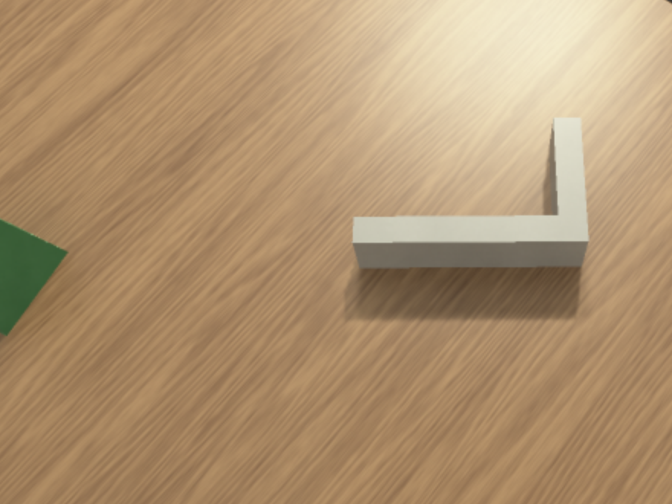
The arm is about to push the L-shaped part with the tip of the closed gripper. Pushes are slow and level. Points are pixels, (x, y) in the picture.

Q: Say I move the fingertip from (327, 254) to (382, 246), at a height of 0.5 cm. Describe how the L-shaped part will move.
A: It slides along with almost no turn.

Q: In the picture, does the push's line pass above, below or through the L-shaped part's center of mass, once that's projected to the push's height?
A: Through it

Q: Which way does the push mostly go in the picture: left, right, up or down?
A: right
